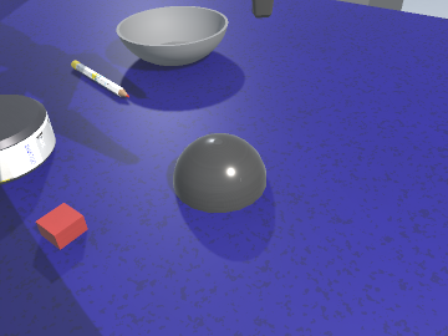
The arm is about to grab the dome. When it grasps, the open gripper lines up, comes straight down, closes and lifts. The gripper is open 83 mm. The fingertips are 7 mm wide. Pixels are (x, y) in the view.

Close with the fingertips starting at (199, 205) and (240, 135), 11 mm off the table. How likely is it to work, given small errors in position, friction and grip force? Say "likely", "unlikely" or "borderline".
likely
